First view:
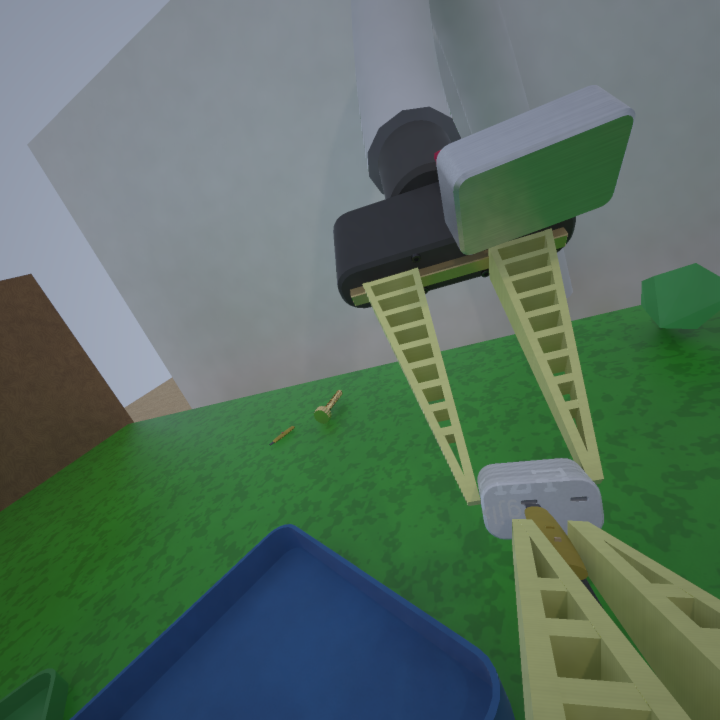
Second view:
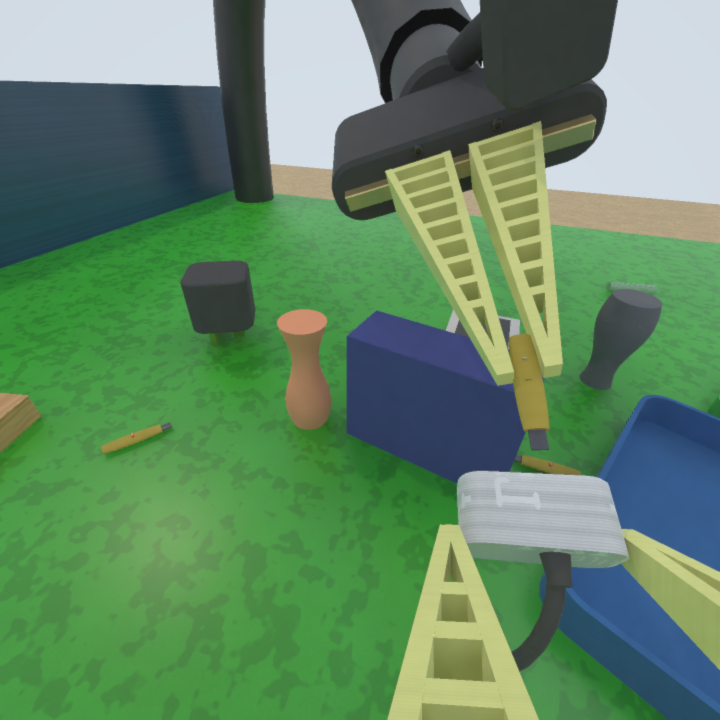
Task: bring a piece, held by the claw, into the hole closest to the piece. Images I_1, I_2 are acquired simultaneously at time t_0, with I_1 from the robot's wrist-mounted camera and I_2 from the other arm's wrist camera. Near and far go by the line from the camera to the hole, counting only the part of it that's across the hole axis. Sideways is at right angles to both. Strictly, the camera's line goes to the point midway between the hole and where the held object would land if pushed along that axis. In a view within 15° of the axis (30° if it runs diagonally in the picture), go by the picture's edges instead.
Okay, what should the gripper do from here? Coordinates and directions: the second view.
Swing the piece's back end 6° to the far side, pivoting on its leading end. Turn it 8° counterclockwise, as seen from its back end. Shift the piece 1.0 mm left and 2.7 mm to the far side. Then guide it straight in.

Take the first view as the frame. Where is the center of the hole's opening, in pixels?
(529, 502)

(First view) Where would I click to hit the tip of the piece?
(532, 504)

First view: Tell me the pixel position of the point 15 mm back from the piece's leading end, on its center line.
(545, 528)

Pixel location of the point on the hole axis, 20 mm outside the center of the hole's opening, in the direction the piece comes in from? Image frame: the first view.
(545, 539)

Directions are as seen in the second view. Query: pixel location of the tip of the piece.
(540, 449)

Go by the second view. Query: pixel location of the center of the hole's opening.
(541, 482)

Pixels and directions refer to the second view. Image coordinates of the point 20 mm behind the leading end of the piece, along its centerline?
(527, 379)

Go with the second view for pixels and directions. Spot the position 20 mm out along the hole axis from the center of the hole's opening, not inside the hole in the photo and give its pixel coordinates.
(529, 410)

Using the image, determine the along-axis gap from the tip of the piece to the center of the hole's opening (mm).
7.3

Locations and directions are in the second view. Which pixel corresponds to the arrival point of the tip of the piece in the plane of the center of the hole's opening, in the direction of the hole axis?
(545, 478)

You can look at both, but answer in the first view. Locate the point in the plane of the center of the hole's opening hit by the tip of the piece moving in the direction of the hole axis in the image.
(526, 493)
